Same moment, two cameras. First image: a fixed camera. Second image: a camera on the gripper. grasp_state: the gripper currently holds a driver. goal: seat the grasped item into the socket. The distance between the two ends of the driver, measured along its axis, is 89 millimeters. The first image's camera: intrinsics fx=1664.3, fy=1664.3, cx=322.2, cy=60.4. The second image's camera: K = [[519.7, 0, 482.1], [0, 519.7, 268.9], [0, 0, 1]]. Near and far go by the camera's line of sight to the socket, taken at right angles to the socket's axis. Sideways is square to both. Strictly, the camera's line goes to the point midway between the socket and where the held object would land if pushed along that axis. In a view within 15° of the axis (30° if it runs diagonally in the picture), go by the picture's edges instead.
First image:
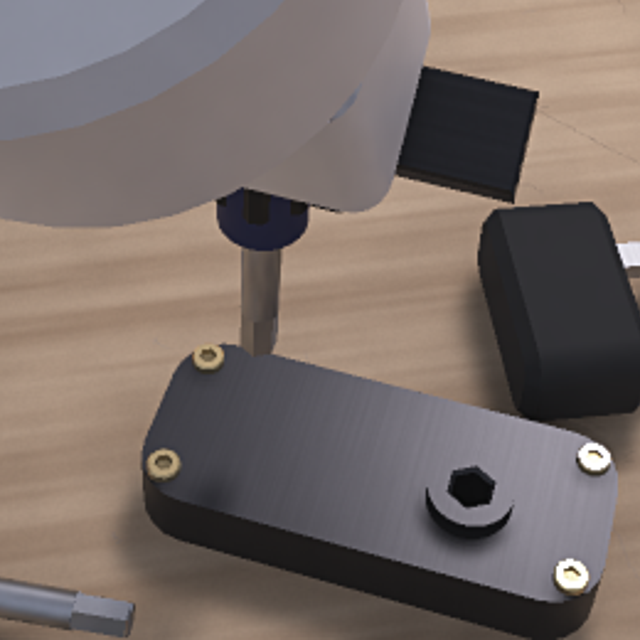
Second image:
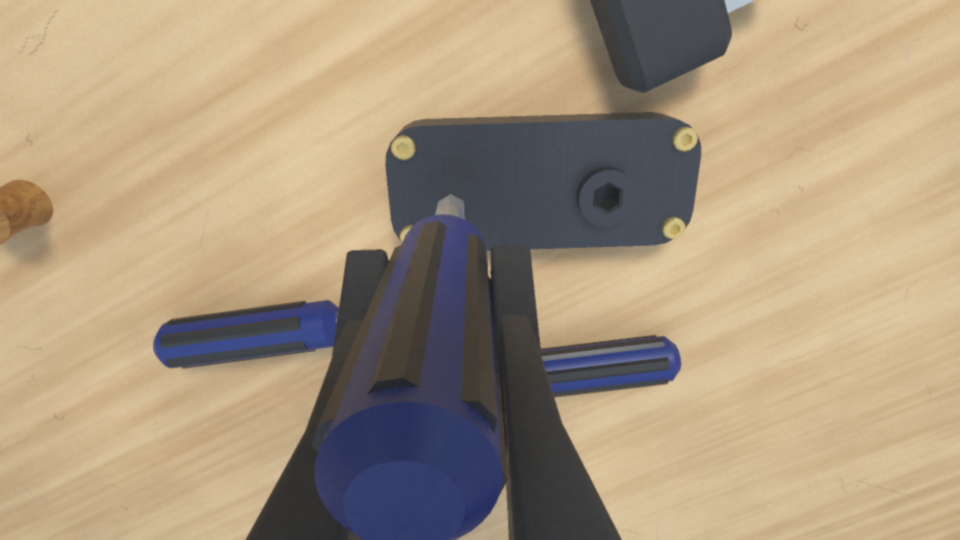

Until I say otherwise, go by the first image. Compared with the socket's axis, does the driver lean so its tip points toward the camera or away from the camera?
Toward
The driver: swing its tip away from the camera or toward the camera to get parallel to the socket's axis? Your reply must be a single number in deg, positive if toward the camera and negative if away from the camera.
-2
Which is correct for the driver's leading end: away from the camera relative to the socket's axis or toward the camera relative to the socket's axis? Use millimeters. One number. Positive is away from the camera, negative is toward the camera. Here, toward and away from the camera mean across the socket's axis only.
12.0
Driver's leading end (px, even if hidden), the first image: (258, 344)
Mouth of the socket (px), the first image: (471, 487)
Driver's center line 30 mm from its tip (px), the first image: (262, 229)
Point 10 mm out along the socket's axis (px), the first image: (477, 455)
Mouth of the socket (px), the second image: (608, 198)
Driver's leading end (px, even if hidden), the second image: (451, 207)
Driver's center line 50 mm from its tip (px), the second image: (437, 295)
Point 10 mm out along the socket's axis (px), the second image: (617, 209)
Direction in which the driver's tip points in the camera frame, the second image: [-0.02, -0.37, 0.93]
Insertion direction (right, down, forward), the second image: [-0.02, -0.40, 0.92]
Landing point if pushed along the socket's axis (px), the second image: (454, 186)
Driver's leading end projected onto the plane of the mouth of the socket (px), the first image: (257, 407)
